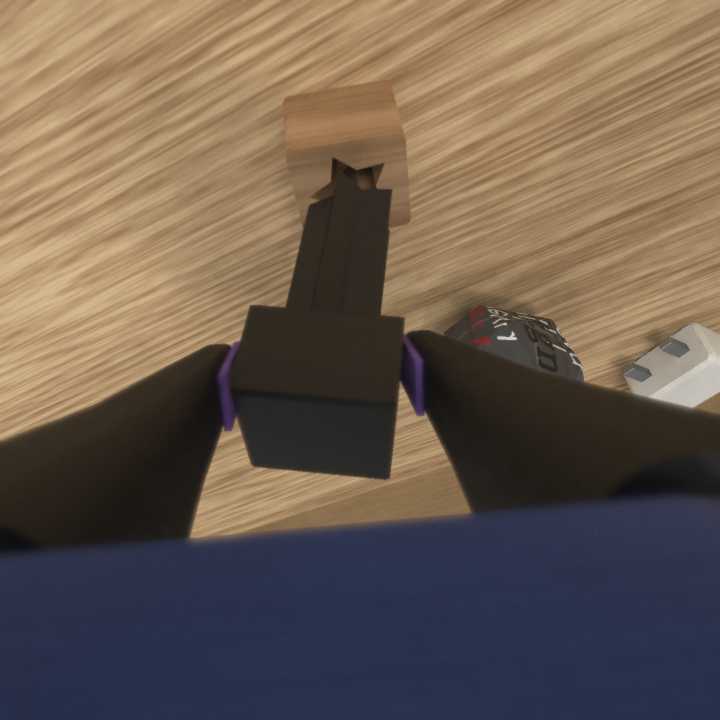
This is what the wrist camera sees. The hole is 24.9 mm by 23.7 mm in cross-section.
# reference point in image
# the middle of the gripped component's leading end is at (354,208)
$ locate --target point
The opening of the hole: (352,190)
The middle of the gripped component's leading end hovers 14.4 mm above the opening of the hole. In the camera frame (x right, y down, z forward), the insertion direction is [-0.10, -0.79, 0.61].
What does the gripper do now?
Swing the gripped component's tail end 12 degrees right, pivoting on its tip. Turn it 7 degrees counterclockwise, as seen from its tail end. Move the gripped component 4.8 mm away from the camera. Then slide it straight in.
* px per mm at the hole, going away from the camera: 2.8
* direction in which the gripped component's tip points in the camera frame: [0.10, -0.81, 0.58]
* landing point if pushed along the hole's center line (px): (349,177)
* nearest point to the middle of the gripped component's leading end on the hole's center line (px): (356,221)
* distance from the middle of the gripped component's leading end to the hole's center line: 4.8 mm
